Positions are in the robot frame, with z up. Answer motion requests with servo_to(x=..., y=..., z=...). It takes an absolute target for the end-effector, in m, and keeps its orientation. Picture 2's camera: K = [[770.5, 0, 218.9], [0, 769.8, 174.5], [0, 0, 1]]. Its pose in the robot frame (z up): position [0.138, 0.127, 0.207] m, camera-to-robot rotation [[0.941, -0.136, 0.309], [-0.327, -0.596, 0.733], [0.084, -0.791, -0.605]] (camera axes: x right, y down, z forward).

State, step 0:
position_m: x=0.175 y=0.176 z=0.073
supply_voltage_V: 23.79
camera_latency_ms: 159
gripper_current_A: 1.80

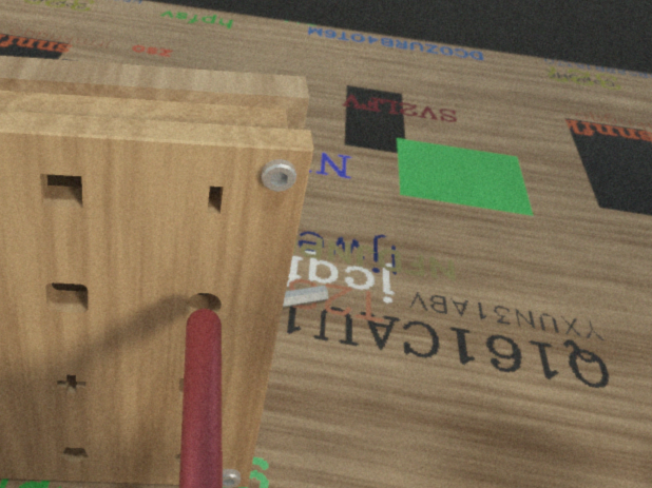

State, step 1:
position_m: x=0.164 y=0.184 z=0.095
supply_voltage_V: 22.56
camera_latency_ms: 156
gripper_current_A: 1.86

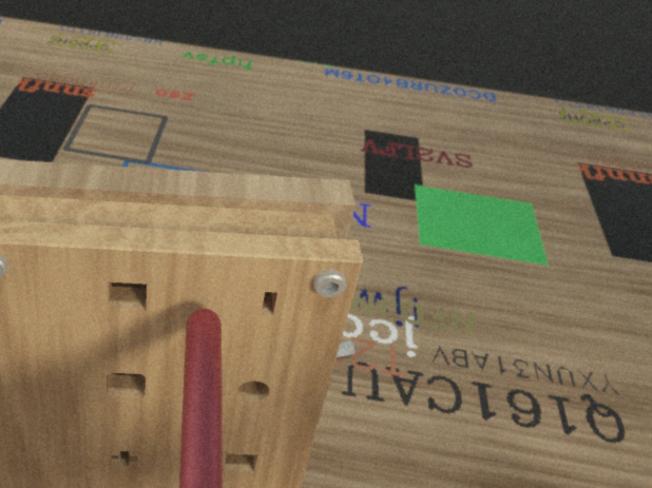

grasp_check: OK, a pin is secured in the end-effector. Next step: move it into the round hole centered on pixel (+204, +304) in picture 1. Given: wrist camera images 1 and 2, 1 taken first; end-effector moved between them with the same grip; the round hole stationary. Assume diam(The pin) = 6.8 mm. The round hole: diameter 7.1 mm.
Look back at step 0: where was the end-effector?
x=0.175 y=0.176 z=0.073
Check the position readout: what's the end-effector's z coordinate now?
0.095 m
